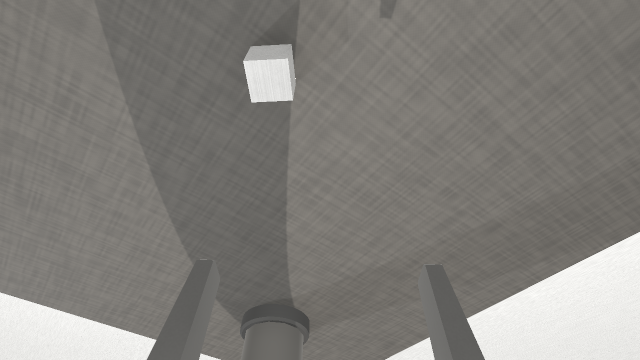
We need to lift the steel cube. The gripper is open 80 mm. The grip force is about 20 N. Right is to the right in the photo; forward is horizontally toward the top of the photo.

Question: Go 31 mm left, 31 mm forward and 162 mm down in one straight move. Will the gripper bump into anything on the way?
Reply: Yes.
